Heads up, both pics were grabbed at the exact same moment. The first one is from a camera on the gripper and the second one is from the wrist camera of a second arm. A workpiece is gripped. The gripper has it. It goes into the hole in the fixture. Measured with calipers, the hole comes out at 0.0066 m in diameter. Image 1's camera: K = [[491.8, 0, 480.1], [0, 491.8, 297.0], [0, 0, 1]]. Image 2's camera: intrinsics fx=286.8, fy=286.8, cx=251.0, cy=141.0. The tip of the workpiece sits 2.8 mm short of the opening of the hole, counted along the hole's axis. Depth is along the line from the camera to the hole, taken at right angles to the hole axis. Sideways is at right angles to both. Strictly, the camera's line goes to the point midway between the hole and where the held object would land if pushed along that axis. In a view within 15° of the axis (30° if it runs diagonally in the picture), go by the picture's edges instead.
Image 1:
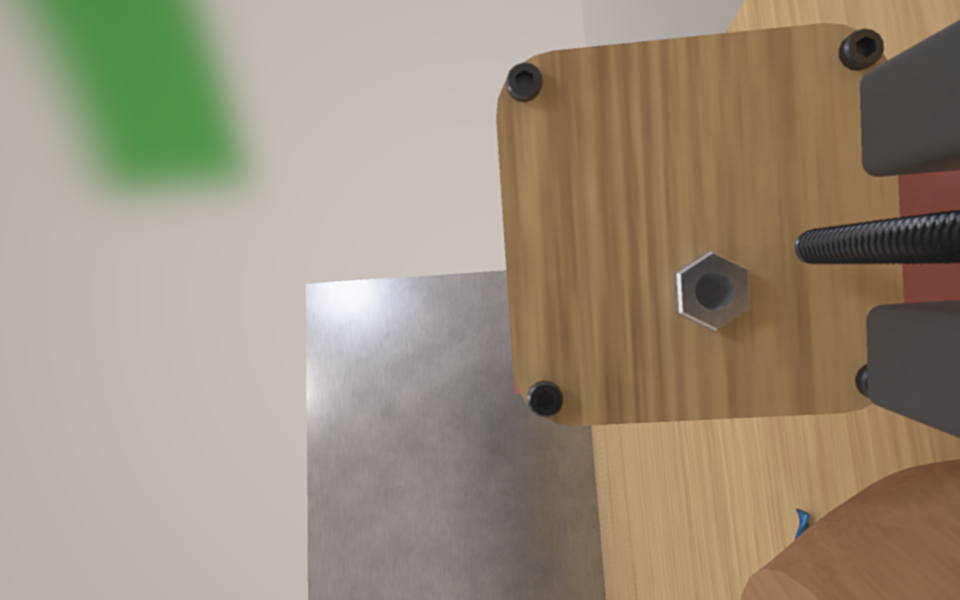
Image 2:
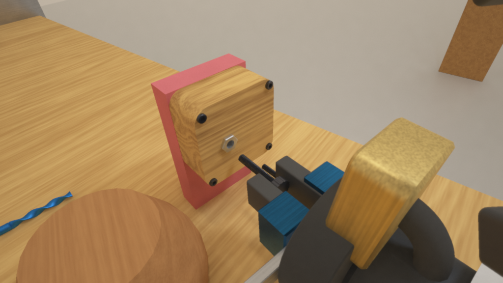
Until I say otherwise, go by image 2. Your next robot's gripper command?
Swing the workpiece's rear end 2° further from the camera, pivoting on its tip. Shift the workpiece 3 mm toward the top of the picture and 16 mm nearer to the camera. Then push it straight in.
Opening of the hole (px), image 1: (714, 290)
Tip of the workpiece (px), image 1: (812, 246)
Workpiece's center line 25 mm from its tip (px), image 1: (940, 237)
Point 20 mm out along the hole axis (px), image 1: (776, 293)
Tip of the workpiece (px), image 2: (241, 157)
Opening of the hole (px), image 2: (230, 144)
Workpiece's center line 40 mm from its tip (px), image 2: (279, 188)
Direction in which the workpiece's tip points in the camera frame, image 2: [-0.64, -0.46, 0.61]
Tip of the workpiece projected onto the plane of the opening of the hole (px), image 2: (238, 155)
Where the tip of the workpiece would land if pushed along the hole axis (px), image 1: (802, 247)
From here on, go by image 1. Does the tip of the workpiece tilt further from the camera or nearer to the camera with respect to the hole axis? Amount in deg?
Further, 1°
